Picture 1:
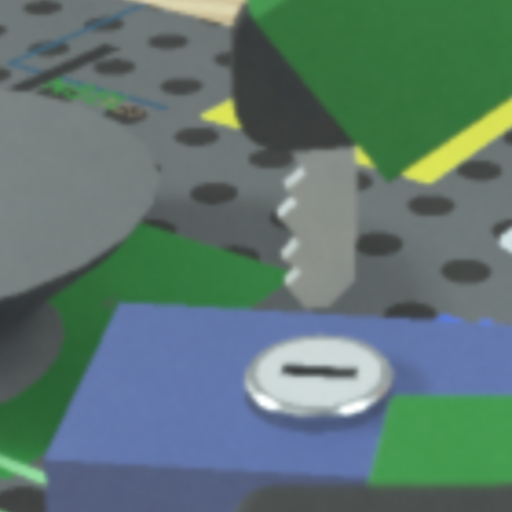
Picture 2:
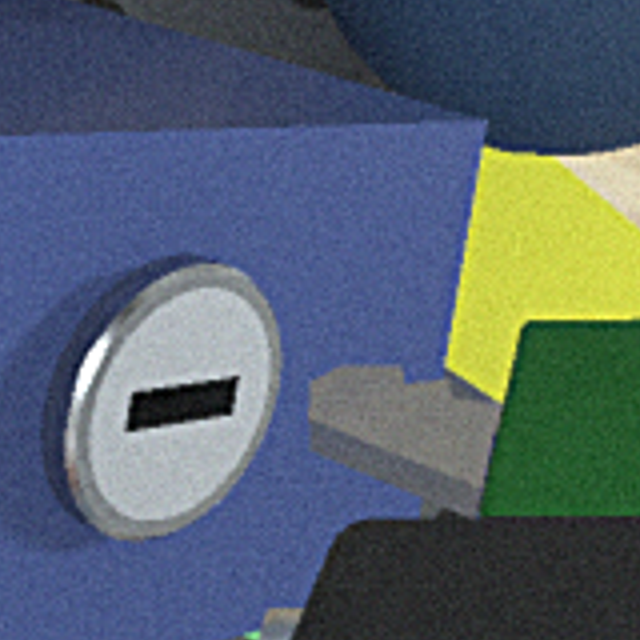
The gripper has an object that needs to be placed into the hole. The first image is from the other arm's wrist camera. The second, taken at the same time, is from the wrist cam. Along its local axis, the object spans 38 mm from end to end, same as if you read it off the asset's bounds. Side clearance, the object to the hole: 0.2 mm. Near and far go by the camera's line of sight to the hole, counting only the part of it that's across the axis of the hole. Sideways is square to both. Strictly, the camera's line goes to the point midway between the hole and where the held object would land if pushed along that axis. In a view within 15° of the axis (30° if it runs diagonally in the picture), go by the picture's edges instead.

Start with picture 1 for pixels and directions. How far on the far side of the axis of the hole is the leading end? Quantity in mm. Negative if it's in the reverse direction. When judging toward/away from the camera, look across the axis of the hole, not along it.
-4

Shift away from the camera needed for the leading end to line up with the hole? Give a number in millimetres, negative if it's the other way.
4

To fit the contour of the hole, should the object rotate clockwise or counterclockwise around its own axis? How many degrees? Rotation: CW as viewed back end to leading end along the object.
clockwise, 17°

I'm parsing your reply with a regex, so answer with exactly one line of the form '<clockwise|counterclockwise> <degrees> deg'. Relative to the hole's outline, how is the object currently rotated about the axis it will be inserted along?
counterclockwise 17 deg
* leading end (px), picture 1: [315, 302]
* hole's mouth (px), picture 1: [319, 371]
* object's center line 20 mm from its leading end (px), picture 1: [317, 142]
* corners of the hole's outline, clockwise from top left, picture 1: [283, 364], [358, 368], [355, 379], [279, 375]
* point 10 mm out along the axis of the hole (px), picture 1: [319, 297]
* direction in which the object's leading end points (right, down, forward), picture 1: [-0.06, 0.93, 0.37]
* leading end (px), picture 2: [326, 390]
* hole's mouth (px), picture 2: [182, 403]
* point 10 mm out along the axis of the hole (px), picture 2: [295, 451]
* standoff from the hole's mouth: 12 mm
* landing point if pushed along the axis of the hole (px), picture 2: [193, 337]
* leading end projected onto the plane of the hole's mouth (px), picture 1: [315, 391]

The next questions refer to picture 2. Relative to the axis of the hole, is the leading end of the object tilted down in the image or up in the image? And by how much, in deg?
0°
